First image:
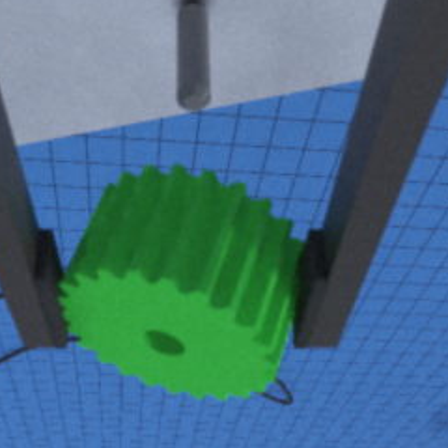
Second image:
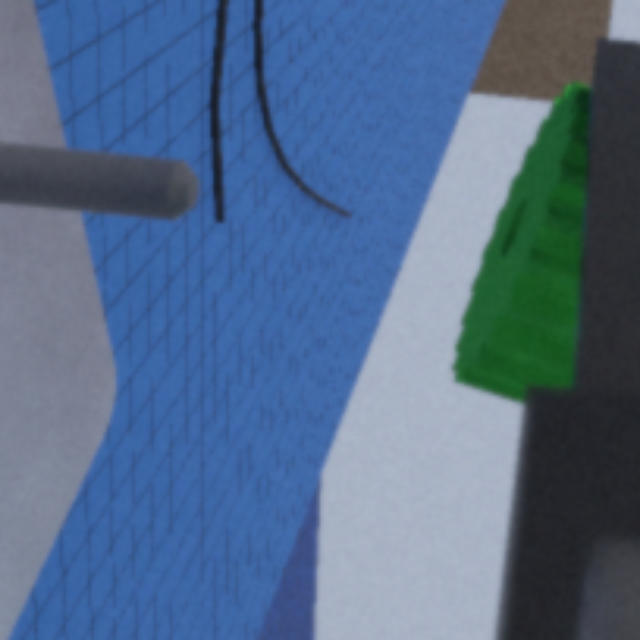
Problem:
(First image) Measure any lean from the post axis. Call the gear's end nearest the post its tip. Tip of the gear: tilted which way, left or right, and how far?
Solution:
18.2° to the right
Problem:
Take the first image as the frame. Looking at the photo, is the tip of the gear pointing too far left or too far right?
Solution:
It's pointing too far right.
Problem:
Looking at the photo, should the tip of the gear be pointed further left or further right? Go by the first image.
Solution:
It should be pointed further left.
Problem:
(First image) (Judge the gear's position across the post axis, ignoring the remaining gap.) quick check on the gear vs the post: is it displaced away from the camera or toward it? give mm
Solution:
toward the camera, 3 mm
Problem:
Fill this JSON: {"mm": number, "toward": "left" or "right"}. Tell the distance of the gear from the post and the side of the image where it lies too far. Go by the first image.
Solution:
{"mm": 1, "toward": "right"}
